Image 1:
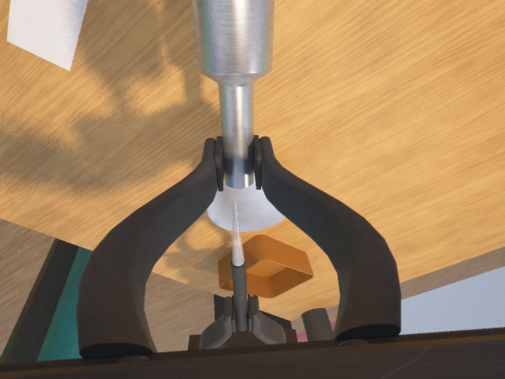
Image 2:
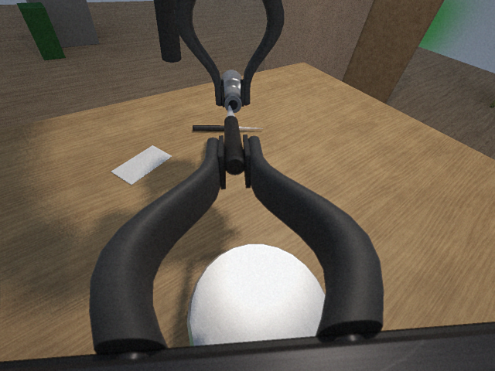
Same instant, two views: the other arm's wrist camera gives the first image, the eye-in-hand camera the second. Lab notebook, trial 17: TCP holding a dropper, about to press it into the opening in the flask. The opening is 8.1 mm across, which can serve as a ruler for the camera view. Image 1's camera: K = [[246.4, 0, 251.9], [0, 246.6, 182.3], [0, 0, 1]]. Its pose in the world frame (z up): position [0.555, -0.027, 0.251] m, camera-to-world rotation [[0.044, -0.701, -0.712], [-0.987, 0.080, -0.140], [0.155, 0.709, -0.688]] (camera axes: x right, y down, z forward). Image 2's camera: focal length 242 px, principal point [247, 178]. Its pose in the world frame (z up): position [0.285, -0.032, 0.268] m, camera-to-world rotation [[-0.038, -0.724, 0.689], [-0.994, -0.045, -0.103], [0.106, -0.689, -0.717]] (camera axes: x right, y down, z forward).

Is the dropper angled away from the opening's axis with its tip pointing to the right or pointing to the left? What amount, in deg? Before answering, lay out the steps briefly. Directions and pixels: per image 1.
Tip at [234, 198]
50 mm back along its center line: [238, 268]
If it were straight, that would be at [237, 268]
The difference has a component of 1.5 px to the right
At about 1.65 px/mm, that's 1.5 / 1.65 = 0.9 mm
Its back end leans asin(0.9 / 50) = 1° that way, so its tip points to the left
Answer: Left, 1 deg

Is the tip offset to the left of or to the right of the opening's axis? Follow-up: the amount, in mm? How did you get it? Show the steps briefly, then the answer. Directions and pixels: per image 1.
Tip at [234, 198], opening at [239, 181]
Gap along the axis ≈ 9.3 mm
Pushed straight in, it lands at [233, 182]
Its miss has a component of 5.9 px to the left
Scale that way ≈ 2.03 px/mm
Offset = 5.9 / 2.03 = 2.9 mm
Answer: Left, 2.9 mm

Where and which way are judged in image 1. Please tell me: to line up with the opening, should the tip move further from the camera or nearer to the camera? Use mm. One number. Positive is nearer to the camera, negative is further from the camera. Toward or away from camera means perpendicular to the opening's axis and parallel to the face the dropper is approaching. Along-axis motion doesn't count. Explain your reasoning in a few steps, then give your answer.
Image 1: tip at [234, 198], opening at [239, 181]
Image 2: tip at [229, 106], opening at [233, 104]
Let g be the gap along the axis, d the offset away from image 1's camera, and s the offset to the right in image 1
s ≈ -2.9 mm
In image 1 it looks 8.6 mm out along the axis: 0.88 g - 0.48 d - 0.01 s = 8.6
In image 2 it looks 1.0 mm out along the axis: 0.22 g + 0.97 d + 0.04 s = 1.0
Solving: g = 9.2 mm, d = -0.9 mm
Answer: -0.9
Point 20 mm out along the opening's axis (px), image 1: [240, 214]
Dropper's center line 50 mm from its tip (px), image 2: [231, 124]
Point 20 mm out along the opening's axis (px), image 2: [233, 110]
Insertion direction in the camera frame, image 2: [-0.07, -0.50, 0.87]
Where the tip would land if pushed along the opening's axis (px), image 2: [229, 103]
